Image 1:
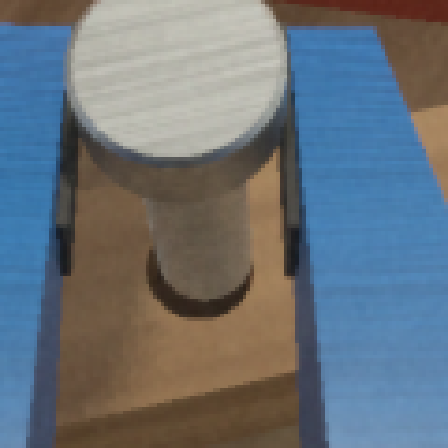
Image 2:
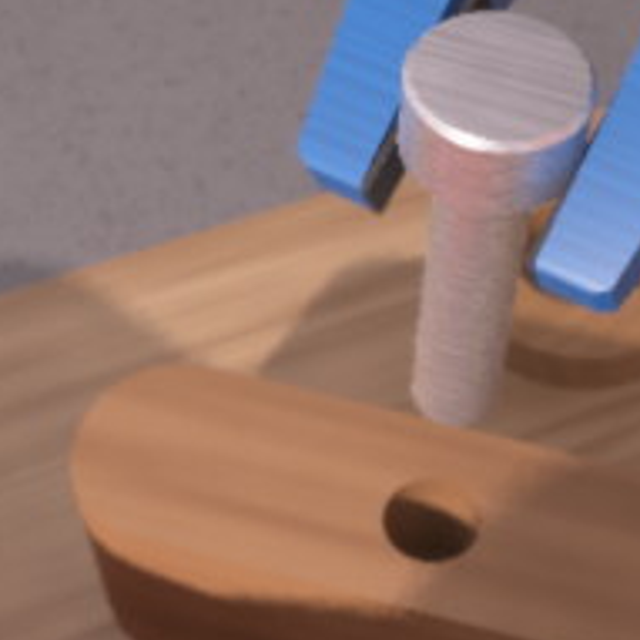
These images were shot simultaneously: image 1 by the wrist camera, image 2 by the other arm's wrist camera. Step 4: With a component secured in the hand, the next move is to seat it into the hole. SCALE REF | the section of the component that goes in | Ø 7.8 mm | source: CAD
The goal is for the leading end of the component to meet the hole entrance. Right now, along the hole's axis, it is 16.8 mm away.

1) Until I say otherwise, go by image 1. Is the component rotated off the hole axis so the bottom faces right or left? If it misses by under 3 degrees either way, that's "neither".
Right
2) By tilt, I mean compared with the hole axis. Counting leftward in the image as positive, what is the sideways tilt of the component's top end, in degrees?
4°
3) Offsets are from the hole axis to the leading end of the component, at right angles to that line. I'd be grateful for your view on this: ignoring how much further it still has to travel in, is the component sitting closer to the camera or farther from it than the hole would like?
closer
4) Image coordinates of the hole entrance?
(199, 269)
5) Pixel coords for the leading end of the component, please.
(205, 255)
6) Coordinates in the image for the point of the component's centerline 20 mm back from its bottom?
(192, 171)
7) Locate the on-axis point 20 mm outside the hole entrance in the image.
(203, 198)
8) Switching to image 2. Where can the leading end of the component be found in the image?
(454, 390)
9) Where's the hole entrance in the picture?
(432, 519)
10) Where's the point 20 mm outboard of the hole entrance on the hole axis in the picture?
(435, 400)
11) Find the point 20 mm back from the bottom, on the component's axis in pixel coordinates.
(475, 252)
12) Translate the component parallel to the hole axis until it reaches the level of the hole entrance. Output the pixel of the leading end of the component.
(450, 490)
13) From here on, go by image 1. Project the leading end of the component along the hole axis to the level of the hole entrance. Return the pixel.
(202, 309)
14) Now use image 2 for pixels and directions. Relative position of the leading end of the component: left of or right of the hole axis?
Right
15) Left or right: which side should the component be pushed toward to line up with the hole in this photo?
left
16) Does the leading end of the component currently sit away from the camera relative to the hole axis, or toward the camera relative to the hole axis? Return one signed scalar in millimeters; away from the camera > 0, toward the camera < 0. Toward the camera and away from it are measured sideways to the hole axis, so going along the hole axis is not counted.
4
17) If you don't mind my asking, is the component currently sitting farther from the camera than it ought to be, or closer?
farther
